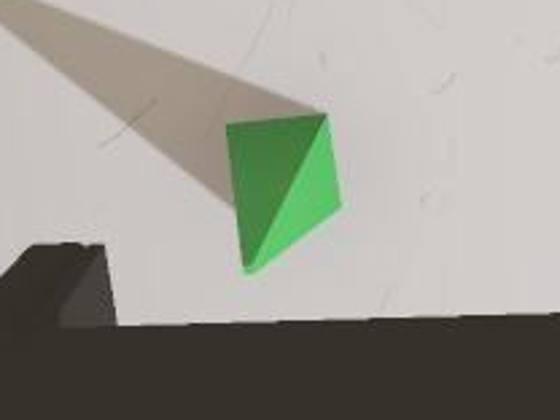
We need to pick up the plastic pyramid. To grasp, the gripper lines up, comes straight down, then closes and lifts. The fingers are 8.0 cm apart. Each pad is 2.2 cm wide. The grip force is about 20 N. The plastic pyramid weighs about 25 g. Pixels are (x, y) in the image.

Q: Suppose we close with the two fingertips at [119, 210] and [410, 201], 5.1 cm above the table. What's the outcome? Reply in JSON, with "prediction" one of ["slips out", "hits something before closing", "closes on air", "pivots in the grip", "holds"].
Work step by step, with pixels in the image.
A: Way in: clear.
The fingers overlap it by 2.0 cm from their tips.
Width at the pads: 1.0 cm
Once gripped, the pads press on it about 10° from head-on.
Weight: about 25 g
Center of mass: [276, 189], 0.2 cm horizontally from the middle of where it's gripped
The pads can hold that.
Answer: {"prediction": "holds"}
